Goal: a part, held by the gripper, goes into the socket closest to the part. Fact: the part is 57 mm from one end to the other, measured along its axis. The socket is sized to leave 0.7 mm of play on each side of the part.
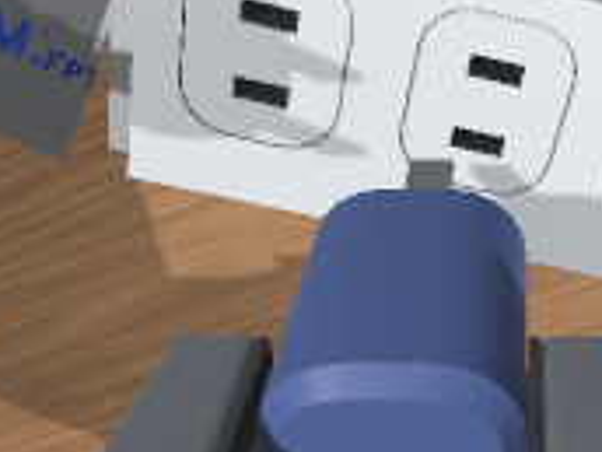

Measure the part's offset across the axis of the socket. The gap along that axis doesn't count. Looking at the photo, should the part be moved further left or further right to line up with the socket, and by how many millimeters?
Further right, 6.1 mm
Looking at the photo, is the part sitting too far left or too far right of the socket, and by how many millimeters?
Too far left, 6.1 mm
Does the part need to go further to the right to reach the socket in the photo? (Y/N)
Y
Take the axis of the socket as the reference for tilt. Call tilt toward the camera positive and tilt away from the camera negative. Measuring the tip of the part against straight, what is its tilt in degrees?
-2°
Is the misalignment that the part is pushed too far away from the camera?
Yes
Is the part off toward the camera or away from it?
away
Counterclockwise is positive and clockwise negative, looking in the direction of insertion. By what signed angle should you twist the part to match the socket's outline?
-14°
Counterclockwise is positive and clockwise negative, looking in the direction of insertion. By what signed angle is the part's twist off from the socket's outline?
+14°
